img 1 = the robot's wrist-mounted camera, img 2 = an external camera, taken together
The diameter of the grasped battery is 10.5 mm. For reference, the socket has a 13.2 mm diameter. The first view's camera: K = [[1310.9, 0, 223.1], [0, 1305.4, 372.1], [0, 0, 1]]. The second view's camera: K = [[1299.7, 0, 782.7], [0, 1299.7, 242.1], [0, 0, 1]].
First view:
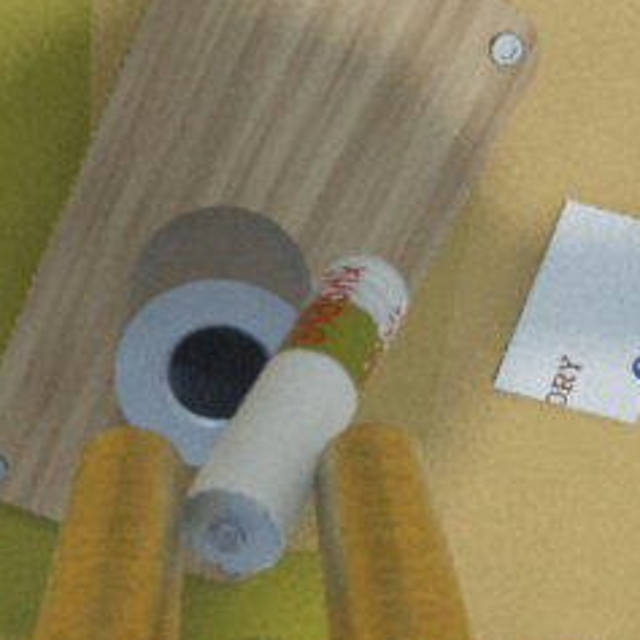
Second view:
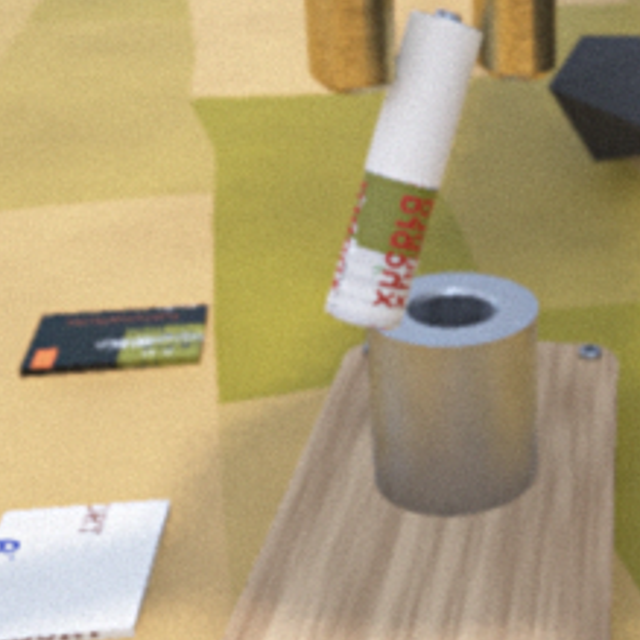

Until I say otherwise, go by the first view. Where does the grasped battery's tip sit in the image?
[365, 291]
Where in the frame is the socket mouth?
[218, 377]
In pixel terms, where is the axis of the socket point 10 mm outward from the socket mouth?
[217, 411]
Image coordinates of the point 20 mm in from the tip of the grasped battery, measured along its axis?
[311, 386]
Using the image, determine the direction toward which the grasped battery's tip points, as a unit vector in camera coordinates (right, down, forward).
[0.37, -0.55, 0.75]
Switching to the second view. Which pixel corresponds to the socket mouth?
[453, 307]
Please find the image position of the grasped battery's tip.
[362, 320]
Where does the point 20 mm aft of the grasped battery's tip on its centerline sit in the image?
[400, 184]
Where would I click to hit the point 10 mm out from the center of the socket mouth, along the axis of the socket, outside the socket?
[451, 250]
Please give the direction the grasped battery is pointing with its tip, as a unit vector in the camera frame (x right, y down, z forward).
[-0.28, 0.96, 0.03]
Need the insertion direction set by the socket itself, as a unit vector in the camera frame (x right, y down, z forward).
[-0.08, 0.92, 0.38]
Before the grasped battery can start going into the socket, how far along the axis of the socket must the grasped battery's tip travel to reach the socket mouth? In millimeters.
8 mm
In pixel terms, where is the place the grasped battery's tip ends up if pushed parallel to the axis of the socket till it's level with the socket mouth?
[365, 368]
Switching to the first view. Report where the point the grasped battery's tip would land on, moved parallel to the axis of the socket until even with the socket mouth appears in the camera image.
[360, 268]
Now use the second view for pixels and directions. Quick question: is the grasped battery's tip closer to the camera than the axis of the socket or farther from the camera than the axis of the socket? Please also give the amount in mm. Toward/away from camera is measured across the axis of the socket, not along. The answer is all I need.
19 mm closer
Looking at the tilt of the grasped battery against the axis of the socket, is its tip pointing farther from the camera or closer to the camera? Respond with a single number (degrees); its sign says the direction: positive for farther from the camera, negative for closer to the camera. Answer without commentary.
-17
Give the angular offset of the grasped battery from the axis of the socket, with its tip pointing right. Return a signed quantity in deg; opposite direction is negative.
-17
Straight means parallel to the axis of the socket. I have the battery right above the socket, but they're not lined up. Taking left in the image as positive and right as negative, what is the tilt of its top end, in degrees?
-17°
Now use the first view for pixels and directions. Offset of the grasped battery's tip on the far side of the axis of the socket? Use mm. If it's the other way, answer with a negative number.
-13
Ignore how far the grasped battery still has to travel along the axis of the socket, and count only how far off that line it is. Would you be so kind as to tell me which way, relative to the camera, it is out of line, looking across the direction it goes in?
Toward the camera
